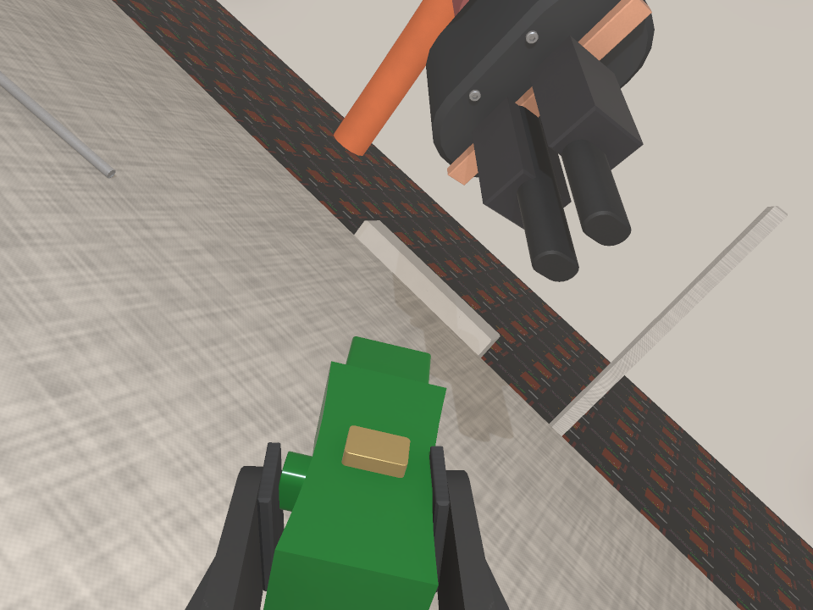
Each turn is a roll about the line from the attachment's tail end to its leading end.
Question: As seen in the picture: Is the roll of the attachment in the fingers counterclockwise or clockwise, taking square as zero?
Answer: Clockwise
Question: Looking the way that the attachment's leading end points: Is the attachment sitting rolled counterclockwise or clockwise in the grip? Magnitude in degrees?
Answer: Clockwise, 9°
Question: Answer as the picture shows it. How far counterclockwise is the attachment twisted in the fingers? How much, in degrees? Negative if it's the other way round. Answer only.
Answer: -9
